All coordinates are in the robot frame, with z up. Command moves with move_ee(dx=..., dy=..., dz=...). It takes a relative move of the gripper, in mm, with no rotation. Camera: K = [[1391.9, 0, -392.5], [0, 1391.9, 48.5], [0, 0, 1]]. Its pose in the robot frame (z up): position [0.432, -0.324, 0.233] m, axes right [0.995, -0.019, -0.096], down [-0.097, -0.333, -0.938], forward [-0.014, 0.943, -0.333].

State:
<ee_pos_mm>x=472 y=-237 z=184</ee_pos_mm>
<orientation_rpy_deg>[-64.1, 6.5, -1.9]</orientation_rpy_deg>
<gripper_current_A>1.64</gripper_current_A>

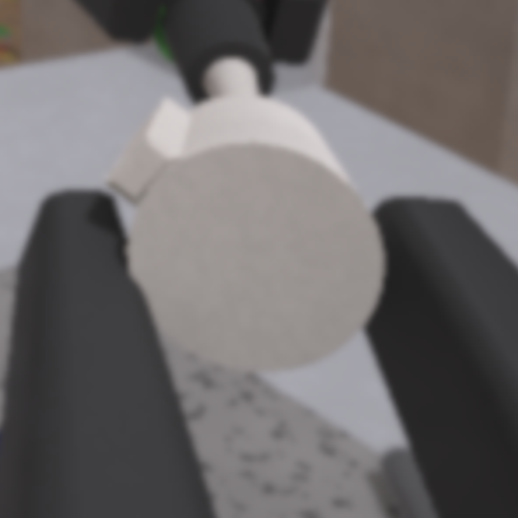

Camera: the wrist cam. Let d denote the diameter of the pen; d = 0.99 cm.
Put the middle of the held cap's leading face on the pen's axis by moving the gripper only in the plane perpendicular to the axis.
move_ee(dx=3, dy=0, dz=-3)

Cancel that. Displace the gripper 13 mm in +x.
move_ee(dx=13, dy=0, dz=0)

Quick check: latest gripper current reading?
1.64 A
